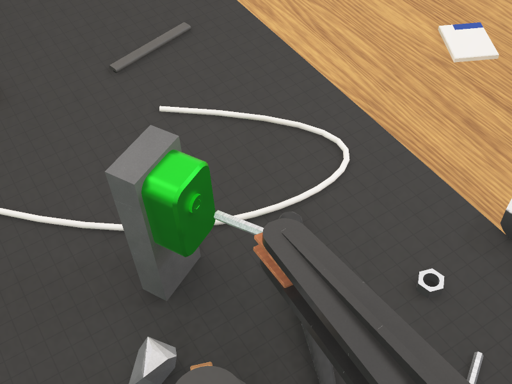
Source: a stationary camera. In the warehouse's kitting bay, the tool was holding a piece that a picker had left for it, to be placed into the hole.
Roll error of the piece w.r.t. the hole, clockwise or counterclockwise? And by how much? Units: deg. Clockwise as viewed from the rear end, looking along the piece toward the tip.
Hard to tell from this view: somewhere between 24 degrees clockwise and 23 degrees counterclockwise. A closer look or another angle would help.
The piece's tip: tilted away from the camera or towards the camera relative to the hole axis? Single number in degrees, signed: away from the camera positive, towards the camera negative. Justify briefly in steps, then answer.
Tip at (216, 214)
20 mm back along its center line: (255, 230)
If it were straight, that would be at (255, 231)
The difference has a component of 0.6 px towards the camera
At about 0.78 px/mm, that's 0.6 / 0.78 = 0.8 mm
Its rear end leans asin(0.8 / 20) = 2° that way, so its tip points away from the camera
So: 2
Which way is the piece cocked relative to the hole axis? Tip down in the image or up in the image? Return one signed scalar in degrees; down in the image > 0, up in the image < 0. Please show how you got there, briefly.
Tip at (216, 214)
20 mm back along its center line: (255, 230)
If it were straight, that would be at (255, 231)
The difference has a component of 1.5 px up in the image
At about 2.37 px/mm, that's 1.5 / 2.37 = 0.6 mm
Its rear end leans asin(0.6 / 20) = 2° that way, so its tip points down in the image
So: 2
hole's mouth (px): (197, 204)
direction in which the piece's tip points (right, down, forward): [-0.87, -0.32, 0.39]
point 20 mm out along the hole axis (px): (236, 220)
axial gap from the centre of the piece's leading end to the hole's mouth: 10.4 mm
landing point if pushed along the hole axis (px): (196, 205)
